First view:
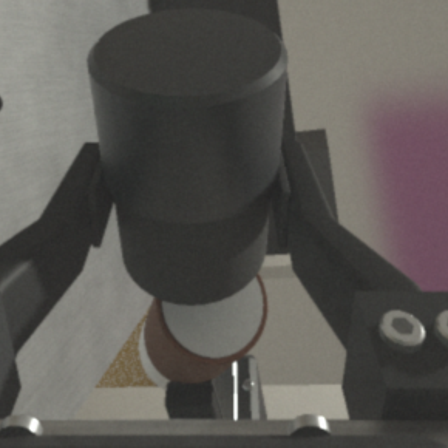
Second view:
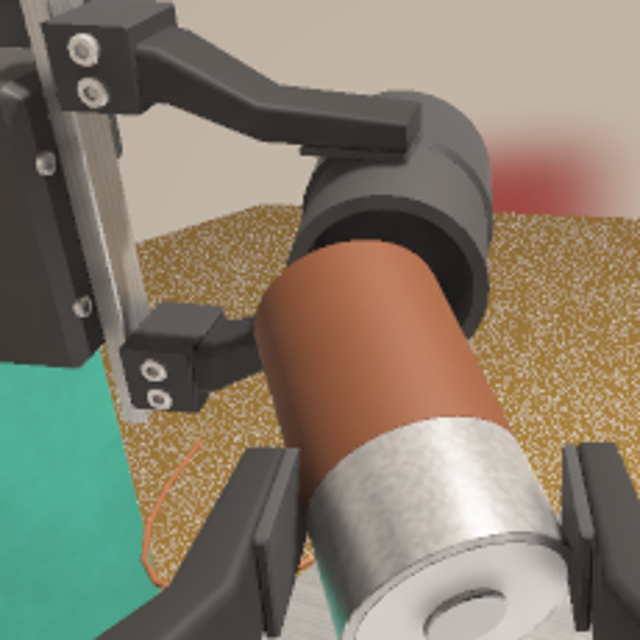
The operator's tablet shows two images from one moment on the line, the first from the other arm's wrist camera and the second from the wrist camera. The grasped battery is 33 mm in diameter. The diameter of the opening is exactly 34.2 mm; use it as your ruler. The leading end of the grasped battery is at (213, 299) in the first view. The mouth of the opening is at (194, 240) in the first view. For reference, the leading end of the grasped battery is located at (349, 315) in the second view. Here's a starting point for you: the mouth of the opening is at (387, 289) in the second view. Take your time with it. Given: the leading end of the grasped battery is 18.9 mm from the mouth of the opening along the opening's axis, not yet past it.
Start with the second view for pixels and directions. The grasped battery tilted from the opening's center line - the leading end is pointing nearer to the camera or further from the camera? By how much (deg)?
nearer, 8°

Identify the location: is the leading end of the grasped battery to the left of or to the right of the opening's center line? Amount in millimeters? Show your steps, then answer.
Leading end at (349, 315), opening at (387, 289)
Gap along the axis ≈ 18.9 mm
Pushed straight in, it lands at (360, 265)
Its miss has a component of 31.5 px to the left
Scale that way ≈ 5.17 px/mm
Offset = 31.5 / 5.17 = 6.1 mm
Answer: left, 6.1 mm

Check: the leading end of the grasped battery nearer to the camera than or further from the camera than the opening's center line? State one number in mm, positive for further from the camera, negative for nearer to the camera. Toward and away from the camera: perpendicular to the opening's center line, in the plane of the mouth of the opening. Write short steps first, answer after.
The second view: leading end at (349, 315), opening at (387, 289)
The first view: leading end at (213, 299), opening at (194, 240)
Let g be the gap along the axis, d the offset away from the second view's camera, and s the offset to the right in the second view
s ≈ -6.1 mm
In the second view it looks 5.6 mm out along the axis: 0.49 g + 0.87 d + 0.03 s = 5.6
In the first view it looks 16.5 mm out along the axis: 0.66 g + 0.11 d - 0.75 s = 16.5
Solving: g = 18.7 mm, d = -3.9 mm
Answer: -3.9

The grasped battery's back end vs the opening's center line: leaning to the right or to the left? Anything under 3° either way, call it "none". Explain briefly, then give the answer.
Leading end at (349, 315)
50 mm back along its center line: (438, 545)
If it were straight, that would be at (305, 513)
The difference has a component of 139.3 px to the right
At about 7.47 px/mm, that's 139.3 / 7.47 = 18.6 mm
Its back end leans asin(18.6 / 50) = 22° that way, so its leading end points to the left
Answer: right
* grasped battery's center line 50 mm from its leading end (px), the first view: (186, 337)
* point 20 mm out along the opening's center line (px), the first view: (195, 286)
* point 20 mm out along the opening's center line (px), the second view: (378, 343)
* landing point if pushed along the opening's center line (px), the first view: (213, 255)
